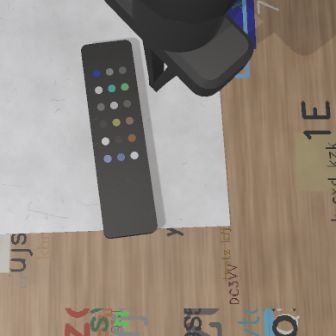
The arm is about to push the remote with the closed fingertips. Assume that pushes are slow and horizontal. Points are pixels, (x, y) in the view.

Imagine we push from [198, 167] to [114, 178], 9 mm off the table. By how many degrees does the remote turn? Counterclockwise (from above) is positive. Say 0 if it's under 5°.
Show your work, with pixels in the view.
In the view, it goes mostly left.
The center of mass is at [117, 137].
The push's line passes below the center of mass.
Pushing left, below the center of mass, turns it clockwise.
Answer: -22
